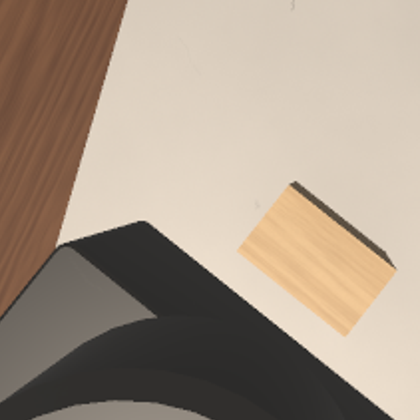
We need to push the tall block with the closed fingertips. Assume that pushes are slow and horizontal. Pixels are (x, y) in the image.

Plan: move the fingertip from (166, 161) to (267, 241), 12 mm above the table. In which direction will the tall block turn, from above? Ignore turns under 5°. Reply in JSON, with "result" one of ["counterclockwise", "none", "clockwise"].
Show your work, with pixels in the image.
In the image, it goes mostly right.
The center of mass is at (318, 251). Projected to the push's height, it's at (318, 246).
The push's line passes below the center of mass.
Pushing right, below the center of mass, turns it counterclockwise.
Answer: {"result": "counterclockwise"}
